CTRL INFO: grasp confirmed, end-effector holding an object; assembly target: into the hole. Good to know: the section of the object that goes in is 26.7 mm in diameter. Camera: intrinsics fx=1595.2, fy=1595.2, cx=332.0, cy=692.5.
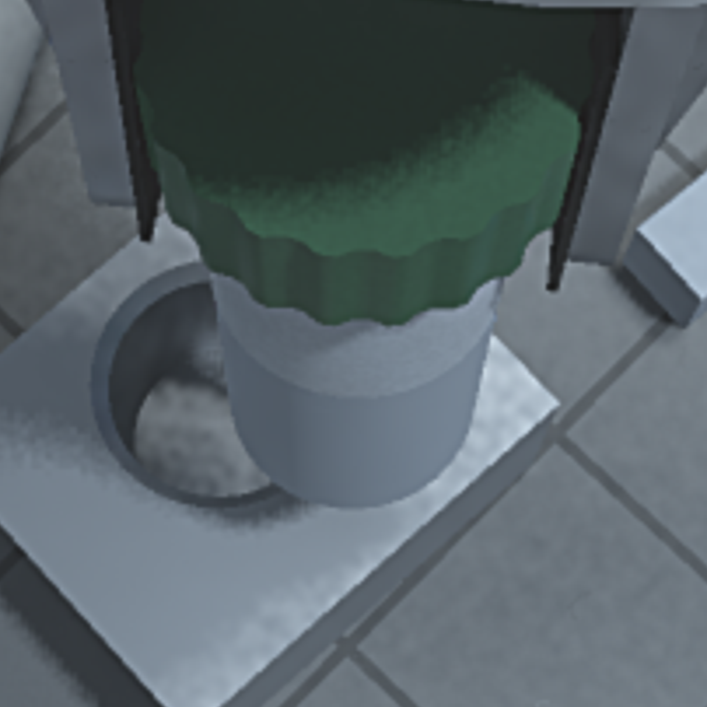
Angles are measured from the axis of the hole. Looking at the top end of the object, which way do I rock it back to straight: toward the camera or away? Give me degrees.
Toward the camera, 6°
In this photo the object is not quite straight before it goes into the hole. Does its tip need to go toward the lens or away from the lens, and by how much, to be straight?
Away from the lens, 6°
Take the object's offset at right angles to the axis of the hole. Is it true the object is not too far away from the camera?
Yes
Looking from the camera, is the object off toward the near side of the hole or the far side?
Near side
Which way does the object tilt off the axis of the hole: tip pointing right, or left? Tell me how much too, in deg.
Left, 1°
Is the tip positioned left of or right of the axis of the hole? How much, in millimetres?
Right, 15 mm
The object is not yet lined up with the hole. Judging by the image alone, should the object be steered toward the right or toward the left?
Toward the left
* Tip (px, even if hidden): (352, 396)
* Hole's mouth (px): (218, 382)
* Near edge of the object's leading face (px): (365, 499)
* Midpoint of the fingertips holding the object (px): (358, 200)
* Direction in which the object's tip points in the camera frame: [0.00, 0.23, 0.97]
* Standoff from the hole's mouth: 24 mm
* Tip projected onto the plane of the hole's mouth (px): (350, 456)
